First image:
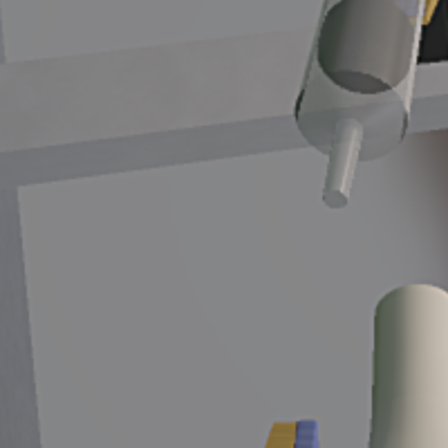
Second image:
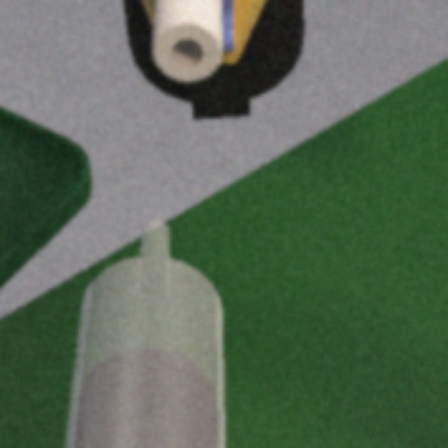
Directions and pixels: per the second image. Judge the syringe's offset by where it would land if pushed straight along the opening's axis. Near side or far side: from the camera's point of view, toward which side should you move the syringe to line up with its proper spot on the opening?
Near side

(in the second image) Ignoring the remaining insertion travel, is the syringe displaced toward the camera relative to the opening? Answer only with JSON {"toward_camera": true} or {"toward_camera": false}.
{"toward_camera": false}

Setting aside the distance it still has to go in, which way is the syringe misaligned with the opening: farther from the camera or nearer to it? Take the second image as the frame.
Farther

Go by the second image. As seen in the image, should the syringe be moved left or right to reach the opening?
Right

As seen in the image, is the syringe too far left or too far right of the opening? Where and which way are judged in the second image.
Too far left

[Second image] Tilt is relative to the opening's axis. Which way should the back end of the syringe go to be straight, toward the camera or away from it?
Away from the camera, by 4.7°.
